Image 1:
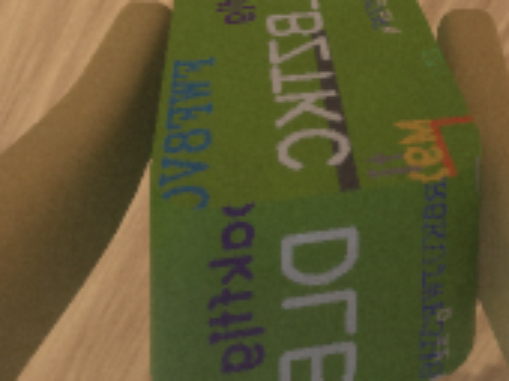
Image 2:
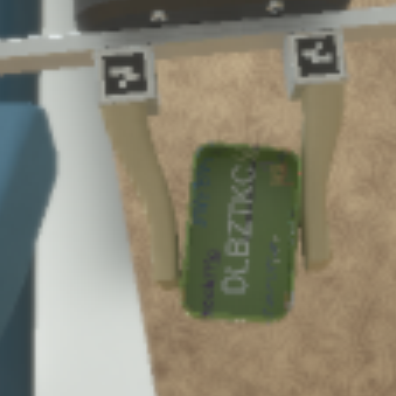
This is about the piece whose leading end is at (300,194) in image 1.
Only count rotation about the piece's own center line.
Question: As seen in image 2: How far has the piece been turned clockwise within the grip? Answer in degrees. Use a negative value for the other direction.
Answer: 11
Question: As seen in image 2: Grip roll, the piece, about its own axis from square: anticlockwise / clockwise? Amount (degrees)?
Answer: Clockwise, 11°
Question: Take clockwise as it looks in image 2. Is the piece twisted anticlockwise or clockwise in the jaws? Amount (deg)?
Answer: Clockwise, 11°
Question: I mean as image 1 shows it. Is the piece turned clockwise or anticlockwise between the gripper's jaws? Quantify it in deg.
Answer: Anticlockwise, 11°
